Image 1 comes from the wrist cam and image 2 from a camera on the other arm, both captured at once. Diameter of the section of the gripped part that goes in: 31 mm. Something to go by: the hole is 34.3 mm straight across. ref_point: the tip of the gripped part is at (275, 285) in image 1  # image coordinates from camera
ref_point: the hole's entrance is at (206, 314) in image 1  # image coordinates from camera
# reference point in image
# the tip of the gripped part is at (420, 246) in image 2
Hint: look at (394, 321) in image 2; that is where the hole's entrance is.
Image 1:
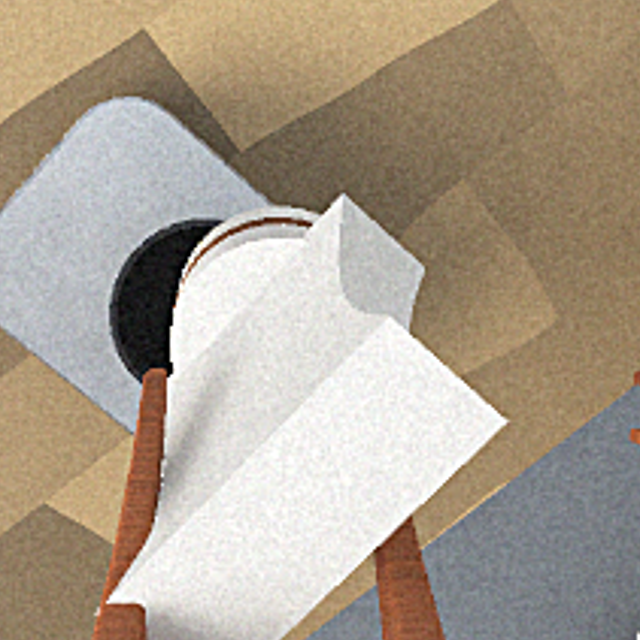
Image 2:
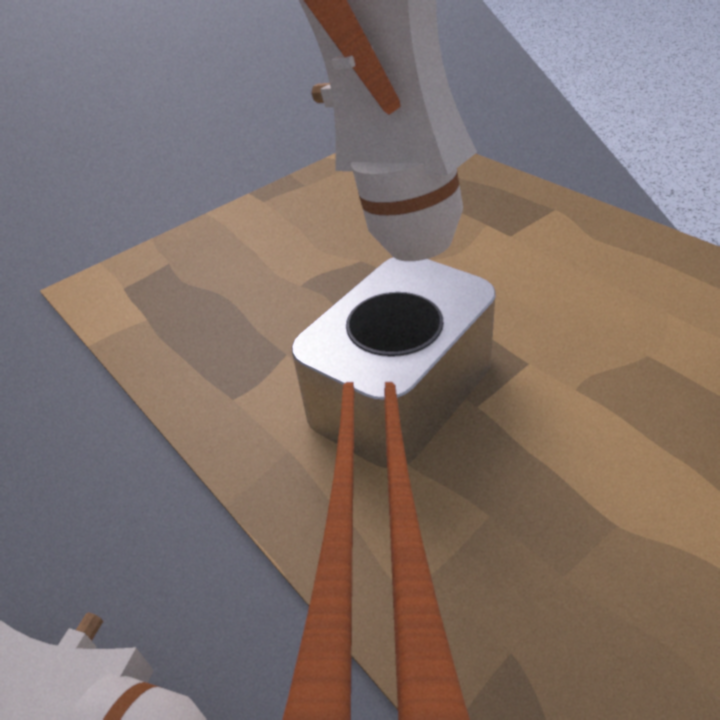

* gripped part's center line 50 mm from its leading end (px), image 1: (285, 390)
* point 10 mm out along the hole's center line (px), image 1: (212, 322)
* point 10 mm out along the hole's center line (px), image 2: (392, 300)
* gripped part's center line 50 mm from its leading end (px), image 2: (387, 89)
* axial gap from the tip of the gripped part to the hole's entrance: 37 mm
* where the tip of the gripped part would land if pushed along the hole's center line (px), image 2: (423, 330)
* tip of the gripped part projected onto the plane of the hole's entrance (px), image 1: (243, 262)

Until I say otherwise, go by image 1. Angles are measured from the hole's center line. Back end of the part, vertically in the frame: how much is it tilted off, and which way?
8°, down

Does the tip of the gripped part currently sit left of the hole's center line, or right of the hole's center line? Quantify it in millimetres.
right, 7 mm

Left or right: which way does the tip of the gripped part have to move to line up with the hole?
left

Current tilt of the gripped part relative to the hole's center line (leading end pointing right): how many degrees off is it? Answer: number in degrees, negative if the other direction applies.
8

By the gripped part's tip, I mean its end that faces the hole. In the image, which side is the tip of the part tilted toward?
Right

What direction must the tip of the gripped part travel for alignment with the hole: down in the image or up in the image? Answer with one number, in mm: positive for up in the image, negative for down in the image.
-10

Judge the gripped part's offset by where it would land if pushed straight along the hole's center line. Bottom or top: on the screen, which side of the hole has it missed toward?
top
